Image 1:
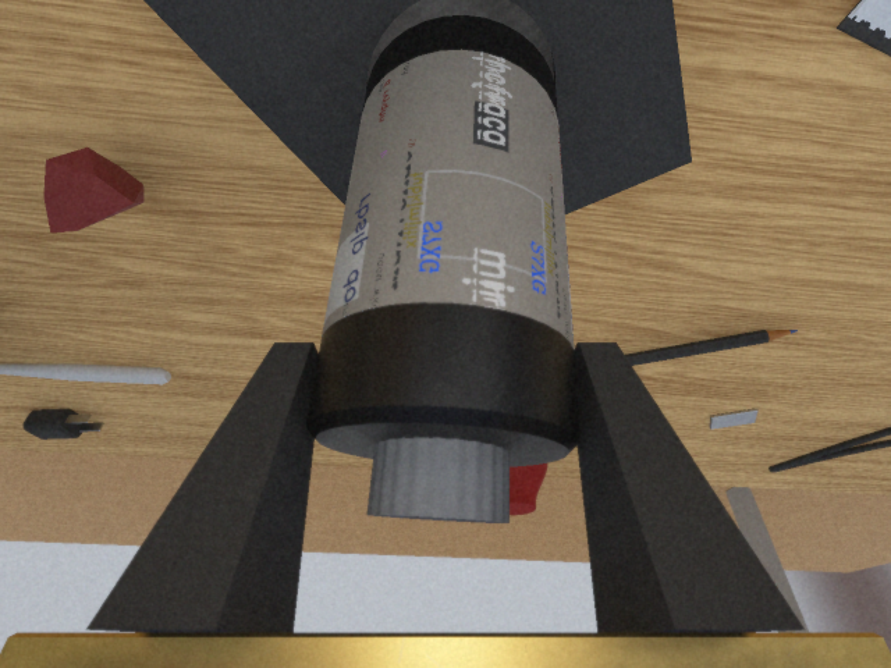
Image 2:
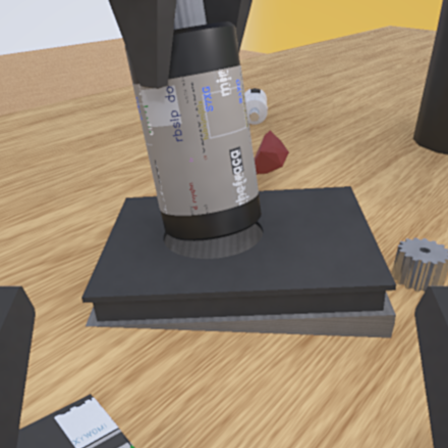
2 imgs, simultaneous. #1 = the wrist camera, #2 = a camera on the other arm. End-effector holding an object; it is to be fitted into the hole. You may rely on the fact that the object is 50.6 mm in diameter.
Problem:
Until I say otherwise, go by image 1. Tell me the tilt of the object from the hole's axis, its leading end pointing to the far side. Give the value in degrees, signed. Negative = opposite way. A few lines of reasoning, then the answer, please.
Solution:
Leading end at x=460, y=109
50 mm back along its center line: x=452, y=265
If it were straight, that would be at x=473, y=240
The difference has a component of 25.0 px to the far side
At about 3.21 px/mm, that's 25.0 / 3.21 = 7.8 mm
Its back end leans asin(7.8 / 50) = 9° that way, so its leading end points to the near side
Answer: -9
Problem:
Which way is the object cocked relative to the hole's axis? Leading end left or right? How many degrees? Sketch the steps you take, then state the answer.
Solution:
Leading end at x=460, y=109
50 mm back along its center line: x=452, y=265
If it were straight, that would be at x=473, y=240
The difference has a component of 24.0 px left
At about 4.58 px/mm, that's 24.0 / 4.58 = 5.2 mm
Its back end leans asin(5.2 / 50) = 6° that way, so its leading end points right
Answer: right, 6 degrees
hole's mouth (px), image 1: x=460, y=101
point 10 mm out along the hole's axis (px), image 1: x=462, y=121
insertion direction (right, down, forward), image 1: [-0.03, -0.83, 0.55]
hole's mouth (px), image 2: x=213, y=232
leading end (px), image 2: x=213, y=224
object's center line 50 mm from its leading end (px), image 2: x=195, y=125
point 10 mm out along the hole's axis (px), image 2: x=211, y=215
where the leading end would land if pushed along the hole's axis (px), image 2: x=214, y=232
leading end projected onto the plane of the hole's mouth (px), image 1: x=459, y=99
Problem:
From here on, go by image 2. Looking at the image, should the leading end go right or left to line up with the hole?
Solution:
left
